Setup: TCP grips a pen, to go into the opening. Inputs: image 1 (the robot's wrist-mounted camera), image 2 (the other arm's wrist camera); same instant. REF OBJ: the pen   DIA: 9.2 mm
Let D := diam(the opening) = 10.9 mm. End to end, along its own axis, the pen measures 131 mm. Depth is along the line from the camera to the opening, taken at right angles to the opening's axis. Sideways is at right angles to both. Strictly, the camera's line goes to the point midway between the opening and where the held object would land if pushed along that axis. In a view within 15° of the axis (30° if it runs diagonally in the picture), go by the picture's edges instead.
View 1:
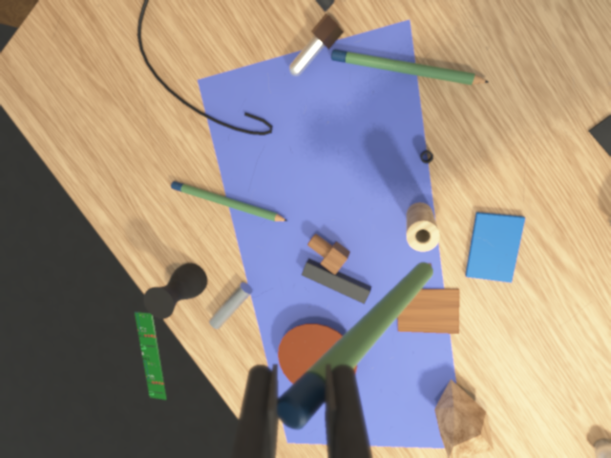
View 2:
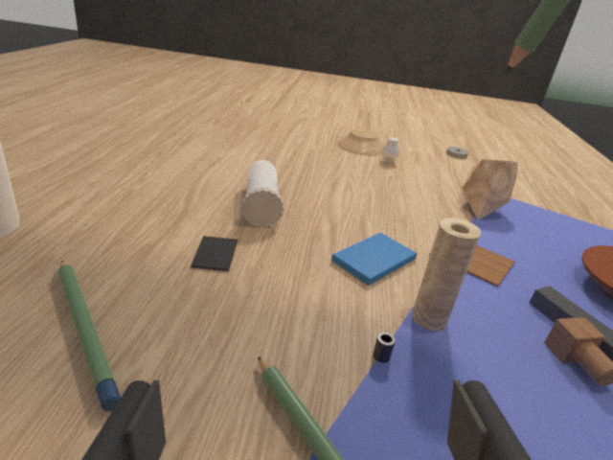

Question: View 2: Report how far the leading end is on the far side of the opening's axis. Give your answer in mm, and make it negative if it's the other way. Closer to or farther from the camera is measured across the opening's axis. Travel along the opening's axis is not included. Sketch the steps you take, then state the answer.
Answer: View 2: leading end at (506, 71), opening at (460, 227)
View 1: leading end at (430, 263), opening at (422, 236)
Let g be the gap along the axis, d the offset away from view 2's camera, and s the offset to the right in view 2
s ≈ -3.0 mm
In view 2 it looks 76.0 mm out along the axis: 0.9 g + 0.44 d = 76.0
In view 1 it looks 14.8 mm out along the axis: 0.28 g + 0.95 d + 0.11 s = 14.8
Solving: g = 89.6 mm, d = -10.5 mm
So: -10.5

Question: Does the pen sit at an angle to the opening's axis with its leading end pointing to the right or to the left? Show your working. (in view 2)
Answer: Leading end at (506, 71)
20 mm back along its center line: (535, 29)
If it were straight, that would be at (522, 25)
The difference has a component of 14.2 px to the right
At about 2.43 px/mm, that's 14.2 / 2.43 = 5.8 mm
Its tail end leans asin(5.8 / 20) = 17° that way, so its leading end points to the left
So: left

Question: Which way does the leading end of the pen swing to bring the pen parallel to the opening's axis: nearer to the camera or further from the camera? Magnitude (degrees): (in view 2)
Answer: nearer, 7°
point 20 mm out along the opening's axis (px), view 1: (424, 244)
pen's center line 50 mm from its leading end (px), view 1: (398, 298)
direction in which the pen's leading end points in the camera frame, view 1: [0.54, -0.22, 0.81]
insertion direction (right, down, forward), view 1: [0.25, -0.26, 0.93]
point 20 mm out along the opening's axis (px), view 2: (470, 197)
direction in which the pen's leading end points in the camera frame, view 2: [-0.32, 0.67, 0.67]
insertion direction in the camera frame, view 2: [-0.11, 0.85, 0.51]
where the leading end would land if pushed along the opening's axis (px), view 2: (452, 234)
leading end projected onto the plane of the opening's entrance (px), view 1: (423, 222)

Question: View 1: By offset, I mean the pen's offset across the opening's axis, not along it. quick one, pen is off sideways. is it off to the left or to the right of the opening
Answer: to the right
